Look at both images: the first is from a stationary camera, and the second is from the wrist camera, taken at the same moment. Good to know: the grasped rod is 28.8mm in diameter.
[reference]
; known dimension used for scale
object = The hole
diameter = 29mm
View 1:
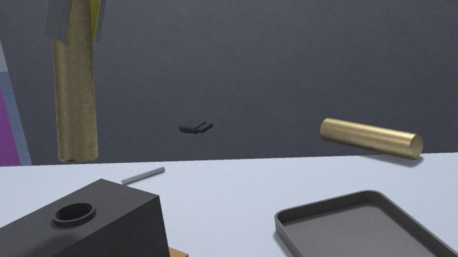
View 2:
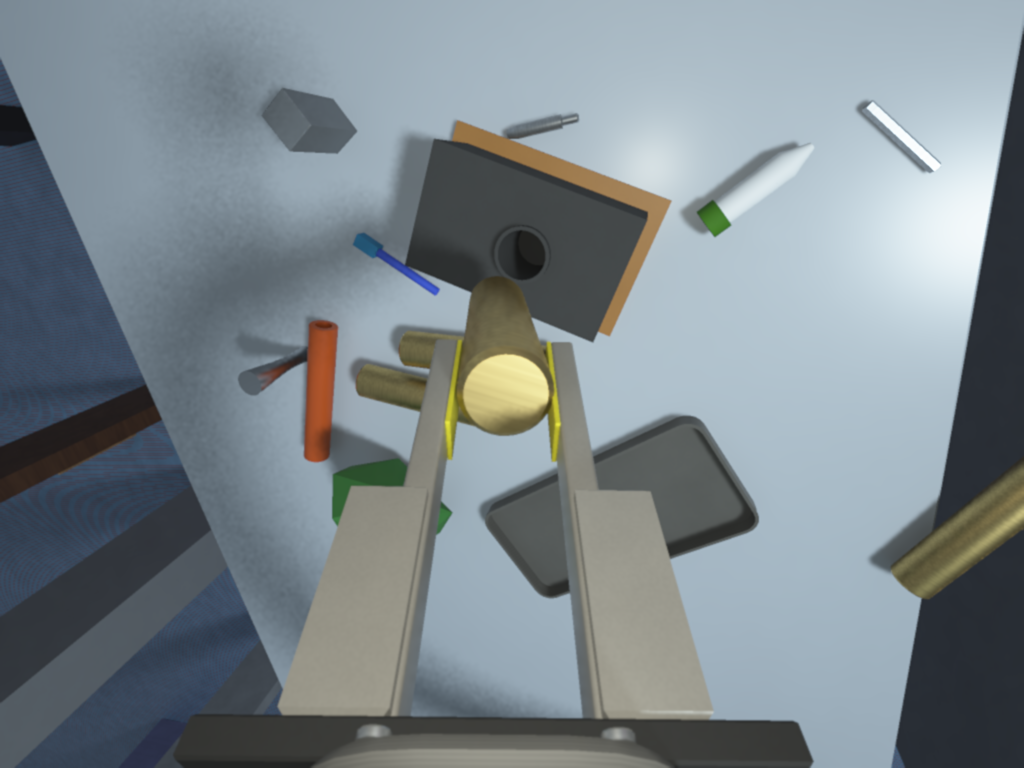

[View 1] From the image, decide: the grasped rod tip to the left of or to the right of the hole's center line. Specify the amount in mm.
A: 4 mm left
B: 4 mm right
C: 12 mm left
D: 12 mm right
D

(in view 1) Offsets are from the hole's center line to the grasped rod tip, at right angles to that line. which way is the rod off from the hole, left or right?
right

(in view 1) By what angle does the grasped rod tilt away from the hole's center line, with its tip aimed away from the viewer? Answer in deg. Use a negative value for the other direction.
-15

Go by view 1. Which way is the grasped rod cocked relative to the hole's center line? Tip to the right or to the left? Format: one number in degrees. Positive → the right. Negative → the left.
-10

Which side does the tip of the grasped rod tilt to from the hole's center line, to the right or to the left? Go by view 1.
Left

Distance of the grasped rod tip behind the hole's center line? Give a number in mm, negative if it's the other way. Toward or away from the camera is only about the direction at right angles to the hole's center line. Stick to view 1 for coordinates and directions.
-13

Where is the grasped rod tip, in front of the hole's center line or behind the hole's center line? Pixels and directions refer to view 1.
In front
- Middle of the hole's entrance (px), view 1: (73,211)
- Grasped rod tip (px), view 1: (78,160)
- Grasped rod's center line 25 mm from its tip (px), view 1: (76,126)
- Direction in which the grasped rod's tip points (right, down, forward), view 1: [0.04, 1.00, 0.05]
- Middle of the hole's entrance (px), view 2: (521,255)
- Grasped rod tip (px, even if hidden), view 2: (497,303)
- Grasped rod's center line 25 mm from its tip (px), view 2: (498,314)
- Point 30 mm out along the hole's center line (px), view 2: (508,264)
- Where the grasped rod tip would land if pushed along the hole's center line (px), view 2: (517,284)
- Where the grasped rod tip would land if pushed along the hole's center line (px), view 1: (90,214)

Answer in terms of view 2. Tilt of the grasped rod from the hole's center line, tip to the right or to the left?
Left

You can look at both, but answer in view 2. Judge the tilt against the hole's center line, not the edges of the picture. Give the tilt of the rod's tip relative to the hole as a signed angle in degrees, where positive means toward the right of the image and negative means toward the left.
-17°
